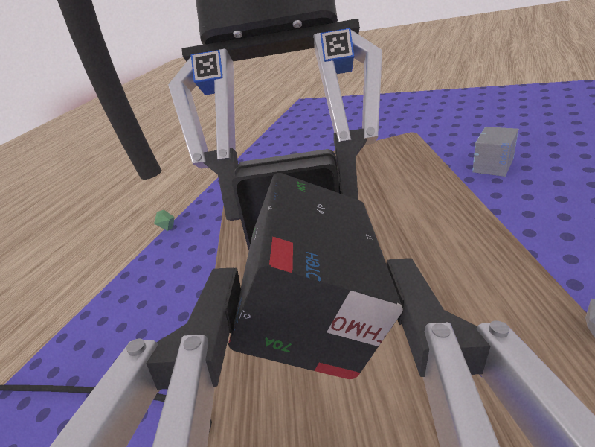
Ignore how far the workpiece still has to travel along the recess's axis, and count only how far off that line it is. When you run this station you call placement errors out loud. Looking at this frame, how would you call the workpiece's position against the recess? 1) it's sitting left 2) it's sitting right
2

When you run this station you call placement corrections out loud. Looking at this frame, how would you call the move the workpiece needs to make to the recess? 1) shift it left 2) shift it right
1

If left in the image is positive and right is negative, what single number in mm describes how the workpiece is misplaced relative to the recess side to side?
-9.2 mm

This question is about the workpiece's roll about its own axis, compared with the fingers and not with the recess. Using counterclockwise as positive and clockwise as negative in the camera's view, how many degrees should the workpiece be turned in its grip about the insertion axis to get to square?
+24°

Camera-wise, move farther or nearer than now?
Farther

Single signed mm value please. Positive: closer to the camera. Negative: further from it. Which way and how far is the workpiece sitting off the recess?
2.5

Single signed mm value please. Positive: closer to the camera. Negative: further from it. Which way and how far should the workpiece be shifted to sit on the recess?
-2.5

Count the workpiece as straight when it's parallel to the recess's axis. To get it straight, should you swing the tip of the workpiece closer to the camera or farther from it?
farther

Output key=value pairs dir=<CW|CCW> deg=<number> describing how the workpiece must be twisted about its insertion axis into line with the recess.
dir=CCW deg=29
